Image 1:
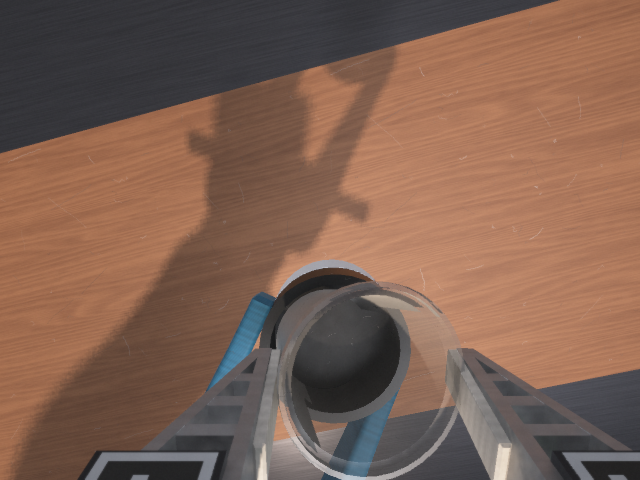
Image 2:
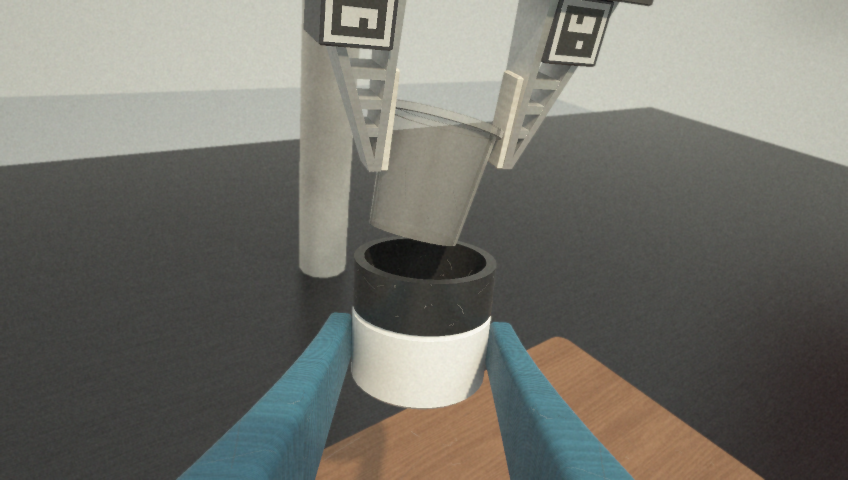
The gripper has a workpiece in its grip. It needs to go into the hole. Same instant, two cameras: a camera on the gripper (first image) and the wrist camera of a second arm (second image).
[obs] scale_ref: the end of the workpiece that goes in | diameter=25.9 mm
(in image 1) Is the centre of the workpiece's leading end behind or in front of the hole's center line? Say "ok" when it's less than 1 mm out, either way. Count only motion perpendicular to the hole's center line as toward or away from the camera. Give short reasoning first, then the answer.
Image 1: leading end at (326, 340), hole at (335, 349)
Image 2: leading end at (412, 233), hole at (425, 256)
Let g be the gap along the axis, d the offset away from image 1's camera, and s the offset to the right in image 1
s ≈ -2.0 mm
In image 1 it looks -2.6 mm out along the axis: 0.31 g + 0.95 d + 0.03 s = -2.6
In image 2 it looks 6.5 mm out along the axis: 0.94 g - 0.28 d + 0.17 s = 6.5
Solving: g = 5.9 mm, d = -4.6 mm
Final answer: In front
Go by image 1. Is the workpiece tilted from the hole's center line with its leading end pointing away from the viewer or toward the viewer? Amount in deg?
3° away
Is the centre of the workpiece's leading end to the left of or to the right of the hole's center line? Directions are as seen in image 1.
Left
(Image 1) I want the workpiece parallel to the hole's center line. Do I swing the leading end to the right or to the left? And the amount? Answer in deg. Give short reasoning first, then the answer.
Leading end at (326, 340)
30 mm back along its center line: (368, 374)
If it were straight, that would be at (329, 388)
The difference has a component of 40.2 px to the right
At about 5.41 px/mm, that's 40.2 / 5.41 = 7.4 mm
Its tail end leans asin(7.4 / 30) = 14° that way, so its leading end points to the left
Final answer: 14° right
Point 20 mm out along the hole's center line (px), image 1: (338, 378)
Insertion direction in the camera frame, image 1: [-0.01, -0.06, 1.00]
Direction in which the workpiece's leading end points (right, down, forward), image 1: [-0.25, 0.02, 0.97]
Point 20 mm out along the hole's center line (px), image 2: (430, 188)
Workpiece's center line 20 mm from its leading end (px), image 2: (430, 165)
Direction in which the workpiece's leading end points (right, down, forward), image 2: [-0.25, 0.96, 0.12]
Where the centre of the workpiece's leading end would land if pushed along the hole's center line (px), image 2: (411, 252)
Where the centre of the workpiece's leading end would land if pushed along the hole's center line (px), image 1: (325, 333)
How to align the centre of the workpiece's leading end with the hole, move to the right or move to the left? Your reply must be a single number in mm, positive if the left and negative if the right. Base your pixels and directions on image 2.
-4.1
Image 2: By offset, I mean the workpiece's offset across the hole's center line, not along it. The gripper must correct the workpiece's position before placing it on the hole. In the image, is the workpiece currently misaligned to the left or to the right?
To the left
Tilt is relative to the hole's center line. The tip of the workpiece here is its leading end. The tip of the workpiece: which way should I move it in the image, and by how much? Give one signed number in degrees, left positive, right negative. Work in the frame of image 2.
-11°
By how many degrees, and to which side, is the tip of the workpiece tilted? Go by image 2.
11° to the left
